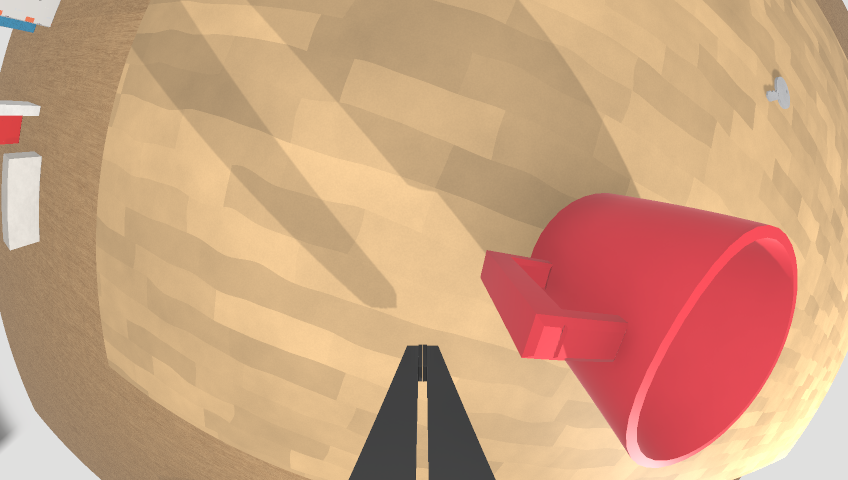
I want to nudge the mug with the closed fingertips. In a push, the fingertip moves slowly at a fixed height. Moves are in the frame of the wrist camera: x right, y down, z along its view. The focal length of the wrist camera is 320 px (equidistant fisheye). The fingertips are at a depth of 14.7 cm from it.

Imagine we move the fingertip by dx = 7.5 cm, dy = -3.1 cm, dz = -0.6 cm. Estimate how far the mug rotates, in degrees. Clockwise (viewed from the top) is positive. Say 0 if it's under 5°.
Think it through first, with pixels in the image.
The push goes from (422, 351) to (578, 286).
In the image, it goes mostly right.
The center of mass is at (633, 300). Projected to the push's height, it's at (602, 279).
The push's line passes through the center of mass.
Pushing right, through the center of mass, slides it with almost no turn.
Answer: 0
